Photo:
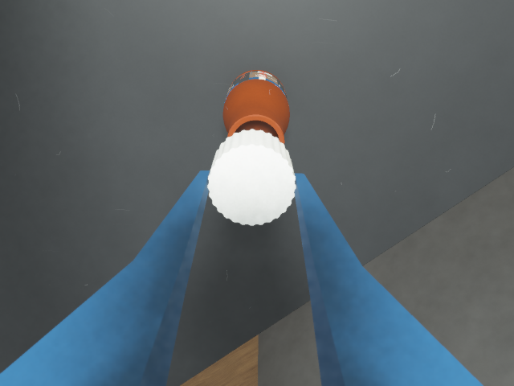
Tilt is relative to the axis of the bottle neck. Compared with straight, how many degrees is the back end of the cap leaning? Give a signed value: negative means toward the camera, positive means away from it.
-3.5°
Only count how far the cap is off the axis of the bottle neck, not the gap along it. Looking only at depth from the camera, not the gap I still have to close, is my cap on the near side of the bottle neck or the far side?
It's on the far side.
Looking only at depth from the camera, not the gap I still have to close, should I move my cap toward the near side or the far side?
Toward the near side.
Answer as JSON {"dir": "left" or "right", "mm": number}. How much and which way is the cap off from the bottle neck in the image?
{"dir": "left", "mm": 1.2}
